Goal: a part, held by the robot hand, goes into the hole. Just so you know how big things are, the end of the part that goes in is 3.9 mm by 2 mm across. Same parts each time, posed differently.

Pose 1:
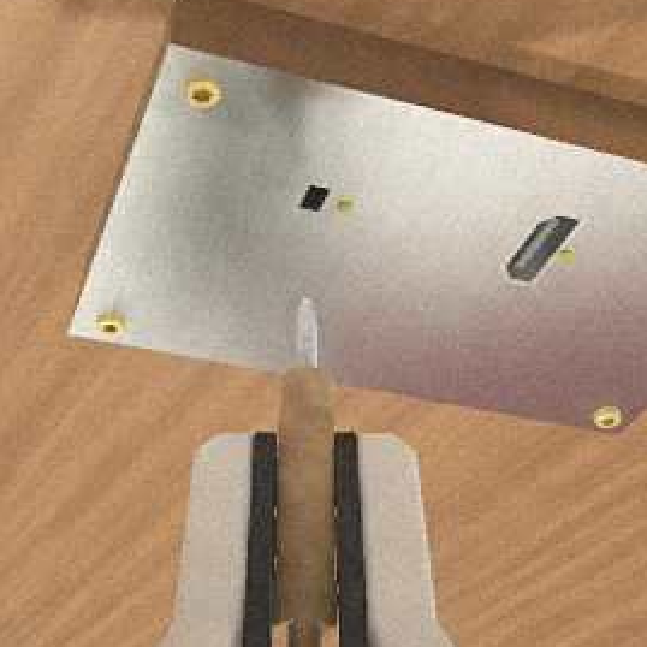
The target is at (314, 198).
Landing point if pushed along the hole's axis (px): (307, 225)

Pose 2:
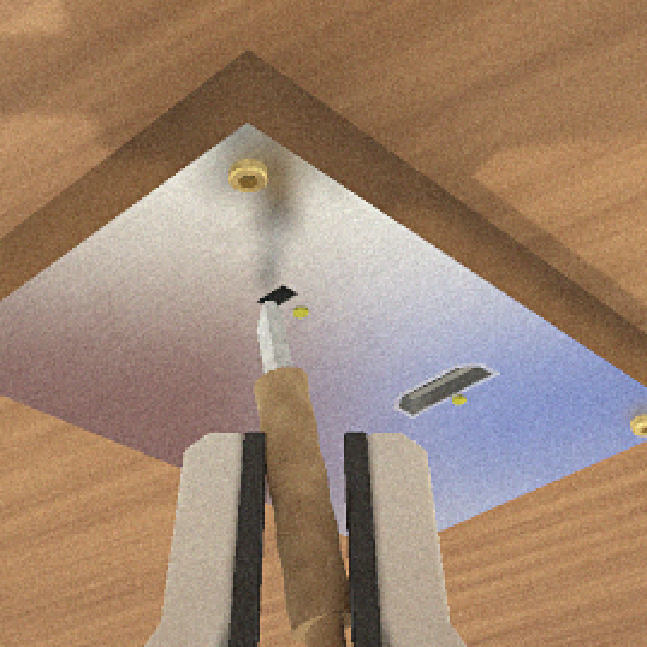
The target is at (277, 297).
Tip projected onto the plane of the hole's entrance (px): (266, 294)

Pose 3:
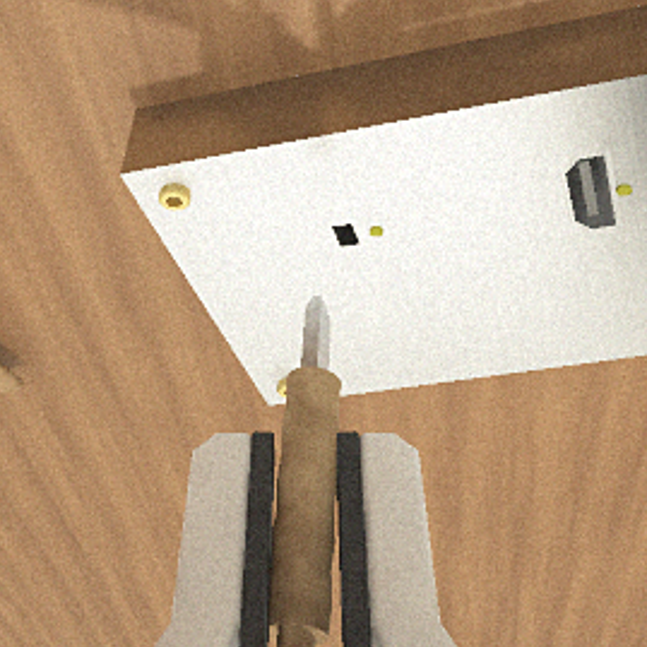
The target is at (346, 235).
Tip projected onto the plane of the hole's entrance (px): (320, 219)

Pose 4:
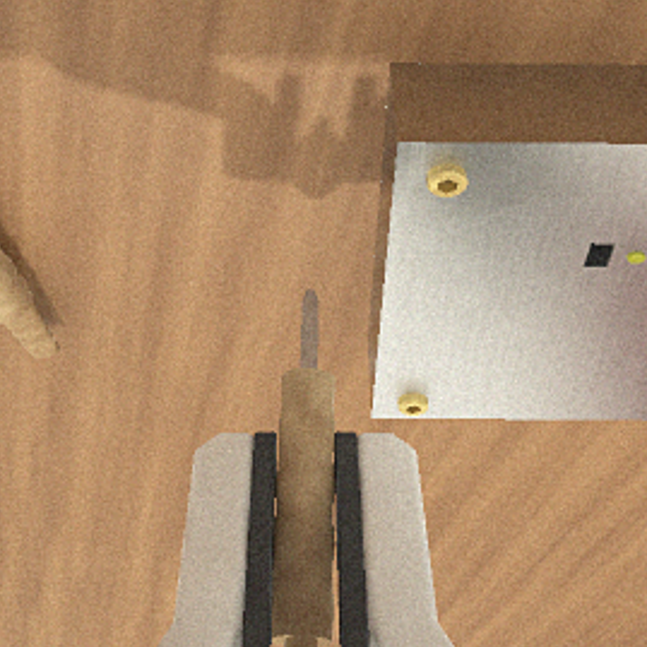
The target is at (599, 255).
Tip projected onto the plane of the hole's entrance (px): (310, 291)

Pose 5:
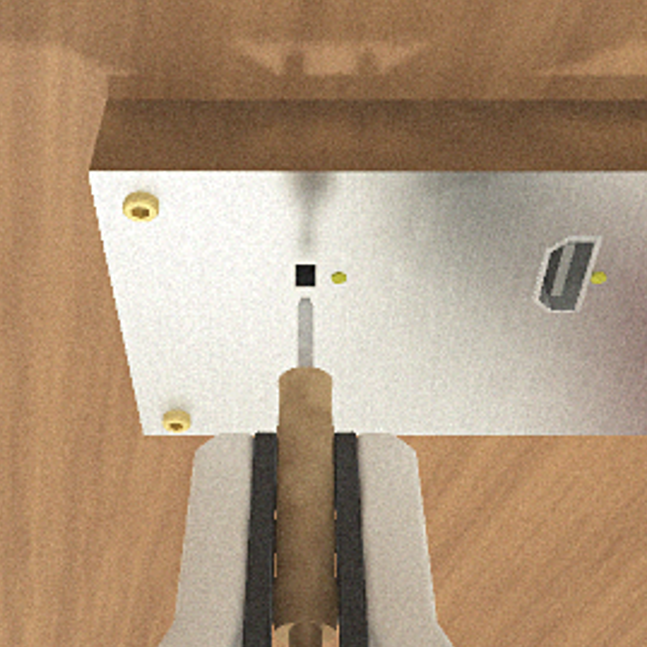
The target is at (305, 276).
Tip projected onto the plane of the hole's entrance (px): (305, 276)

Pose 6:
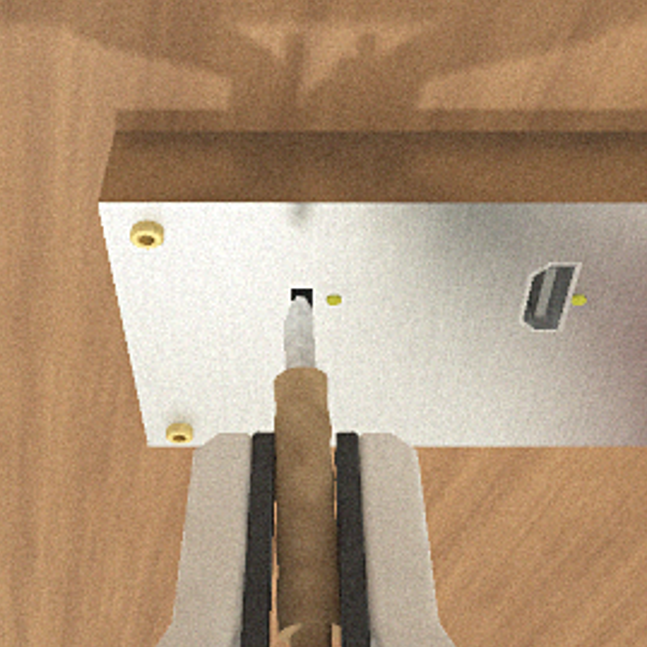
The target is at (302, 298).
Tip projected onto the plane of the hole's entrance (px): (298, 261)
